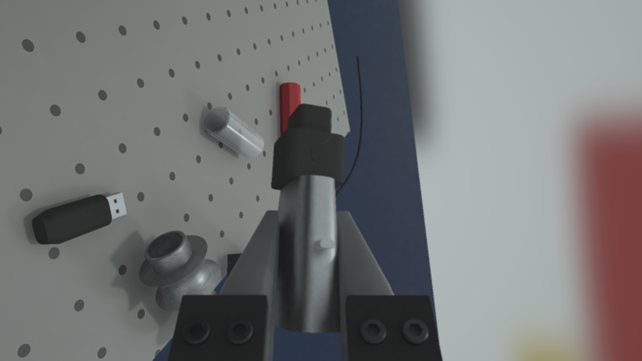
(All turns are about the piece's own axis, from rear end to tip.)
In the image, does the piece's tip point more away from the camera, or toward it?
away
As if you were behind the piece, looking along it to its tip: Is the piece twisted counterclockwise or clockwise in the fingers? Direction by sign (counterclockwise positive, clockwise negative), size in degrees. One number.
-18
